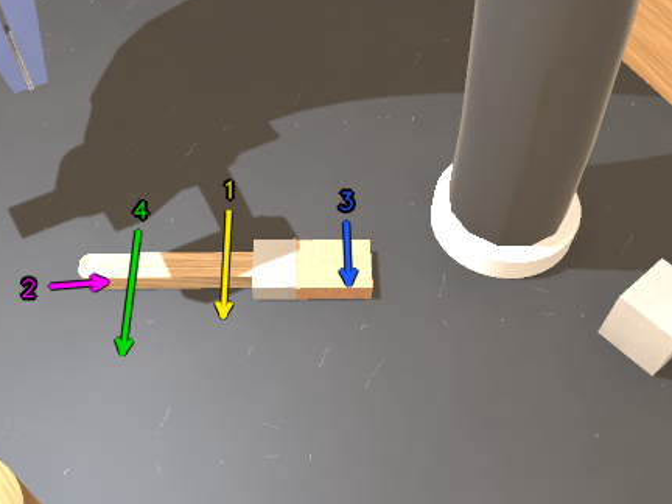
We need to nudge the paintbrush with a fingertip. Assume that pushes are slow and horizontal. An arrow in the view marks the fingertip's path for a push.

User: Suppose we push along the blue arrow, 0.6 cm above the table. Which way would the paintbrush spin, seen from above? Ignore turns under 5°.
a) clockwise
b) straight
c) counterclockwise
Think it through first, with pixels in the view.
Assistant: The push goes from (346, 222) to (348, 283).
In the view, it goes mostly down.
The center of mass is at (247, 269).
The push's line passes right of the center of mass.
Pushing down, right of the center of mass, turns it clockwise.
Answer: a
